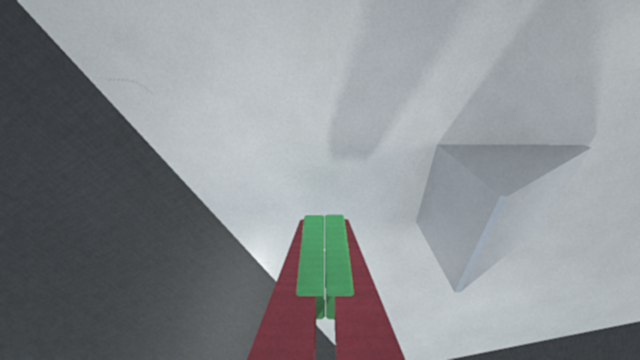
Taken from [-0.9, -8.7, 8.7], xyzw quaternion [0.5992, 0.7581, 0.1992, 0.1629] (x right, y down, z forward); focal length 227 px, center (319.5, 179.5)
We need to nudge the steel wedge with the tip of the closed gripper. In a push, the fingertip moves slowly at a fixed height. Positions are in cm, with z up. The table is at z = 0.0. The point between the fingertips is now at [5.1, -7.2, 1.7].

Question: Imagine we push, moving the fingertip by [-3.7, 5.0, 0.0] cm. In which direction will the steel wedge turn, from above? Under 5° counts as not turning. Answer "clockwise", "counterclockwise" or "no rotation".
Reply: clockwise
